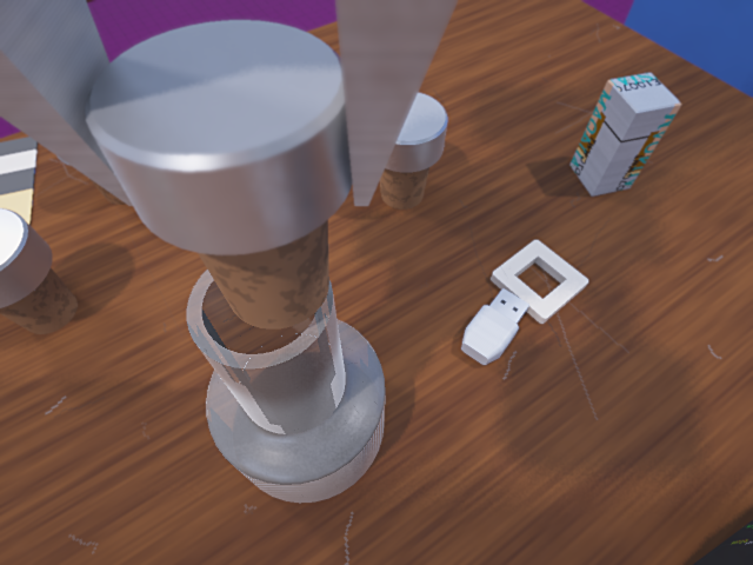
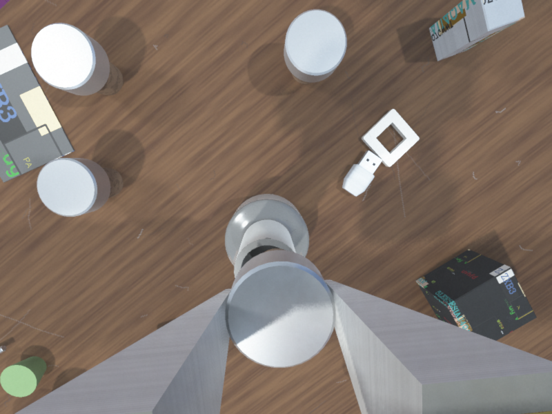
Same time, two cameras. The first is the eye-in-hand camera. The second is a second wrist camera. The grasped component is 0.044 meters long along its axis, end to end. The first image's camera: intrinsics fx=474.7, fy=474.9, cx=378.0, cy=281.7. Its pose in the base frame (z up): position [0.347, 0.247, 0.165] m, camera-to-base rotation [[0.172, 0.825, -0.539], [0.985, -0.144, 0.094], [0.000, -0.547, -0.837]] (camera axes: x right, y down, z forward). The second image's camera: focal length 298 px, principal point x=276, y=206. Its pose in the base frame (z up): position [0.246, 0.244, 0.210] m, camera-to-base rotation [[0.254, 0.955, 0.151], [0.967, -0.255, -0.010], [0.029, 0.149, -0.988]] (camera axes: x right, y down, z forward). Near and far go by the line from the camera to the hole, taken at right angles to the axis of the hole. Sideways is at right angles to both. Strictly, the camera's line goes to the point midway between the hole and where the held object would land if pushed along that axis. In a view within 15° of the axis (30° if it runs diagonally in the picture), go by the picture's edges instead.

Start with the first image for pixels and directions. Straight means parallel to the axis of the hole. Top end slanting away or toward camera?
away
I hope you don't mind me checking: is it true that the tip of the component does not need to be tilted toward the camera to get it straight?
Yes
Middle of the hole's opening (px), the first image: x=260, y=301
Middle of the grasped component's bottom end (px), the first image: x=278, y=285
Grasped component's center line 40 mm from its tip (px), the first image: x=227, y=107
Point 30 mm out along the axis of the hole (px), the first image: x=219, y=200
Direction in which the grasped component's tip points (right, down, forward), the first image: [0.00, 0.60, 0.80]
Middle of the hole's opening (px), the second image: x=267, y=270
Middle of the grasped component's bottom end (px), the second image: x=276, y=270
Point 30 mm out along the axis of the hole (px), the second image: x=267, y=301
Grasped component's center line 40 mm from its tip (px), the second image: x=280, y=310
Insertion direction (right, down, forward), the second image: [-0.03, -0.15, 0.99]
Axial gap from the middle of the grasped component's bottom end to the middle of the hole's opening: 4.1 mm
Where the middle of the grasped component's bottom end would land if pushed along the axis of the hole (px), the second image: x=276, y=267
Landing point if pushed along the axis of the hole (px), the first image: x=282, y=296
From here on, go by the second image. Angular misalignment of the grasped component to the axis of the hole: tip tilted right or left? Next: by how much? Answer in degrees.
0°
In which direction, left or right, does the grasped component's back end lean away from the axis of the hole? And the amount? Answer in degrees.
0°
